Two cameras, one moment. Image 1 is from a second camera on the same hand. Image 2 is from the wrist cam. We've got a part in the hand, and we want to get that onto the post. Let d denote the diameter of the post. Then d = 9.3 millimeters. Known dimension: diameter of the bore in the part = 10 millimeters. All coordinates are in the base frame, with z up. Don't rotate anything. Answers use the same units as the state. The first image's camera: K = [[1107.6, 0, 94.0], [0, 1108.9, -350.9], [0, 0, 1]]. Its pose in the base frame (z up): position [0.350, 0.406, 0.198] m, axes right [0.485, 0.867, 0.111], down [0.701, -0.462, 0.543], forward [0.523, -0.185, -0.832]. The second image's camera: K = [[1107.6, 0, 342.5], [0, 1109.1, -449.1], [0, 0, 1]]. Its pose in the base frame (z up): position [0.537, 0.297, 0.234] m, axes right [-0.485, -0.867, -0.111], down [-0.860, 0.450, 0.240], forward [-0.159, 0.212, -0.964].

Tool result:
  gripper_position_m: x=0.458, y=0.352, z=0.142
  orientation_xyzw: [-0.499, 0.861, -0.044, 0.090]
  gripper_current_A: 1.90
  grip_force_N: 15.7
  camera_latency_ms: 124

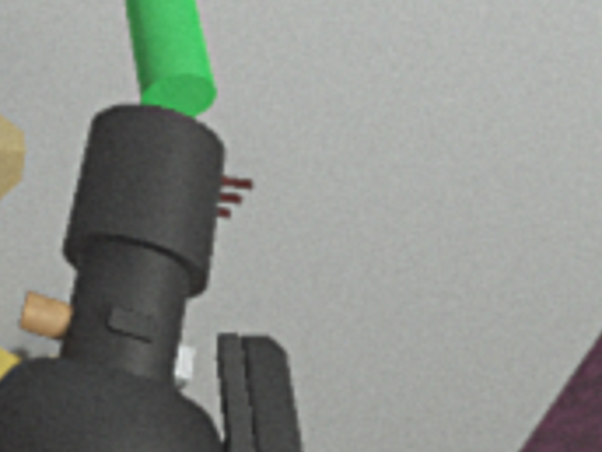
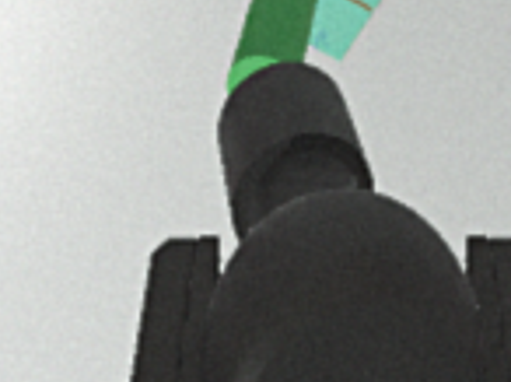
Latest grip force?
15.7 N
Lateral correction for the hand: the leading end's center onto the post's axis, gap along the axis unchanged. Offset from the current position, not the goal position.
x=0.002, y=0.003, z=0.000
